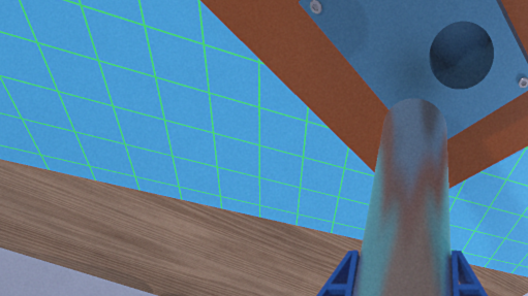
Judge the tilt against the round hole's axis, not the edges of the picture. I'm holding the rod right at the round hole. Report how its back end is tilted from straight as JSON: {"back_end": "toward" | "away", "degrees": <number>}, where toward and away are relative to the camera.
{"back_end": "toward", "degrees": 4}
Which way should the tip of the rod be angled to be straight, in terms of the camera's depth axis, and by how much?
Toward the camera, 4°
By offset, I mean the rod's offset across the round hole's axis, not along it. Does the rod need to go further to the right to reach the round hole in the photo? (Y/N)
Y
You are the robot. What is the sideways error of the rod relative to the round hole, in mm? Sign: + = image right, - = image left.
-23.5 mm
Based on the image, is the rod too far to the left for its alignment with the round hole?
Yes
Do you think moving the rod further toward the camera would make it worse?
No
